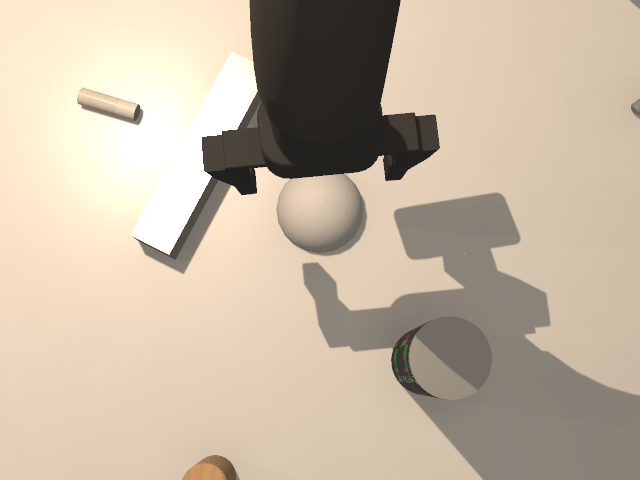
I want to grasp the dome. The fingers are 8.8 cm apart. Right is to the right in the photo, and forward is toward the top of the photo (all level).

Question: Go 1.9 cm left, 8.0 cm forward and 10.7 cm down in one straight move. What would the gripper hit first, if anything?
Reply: The solid steel bar
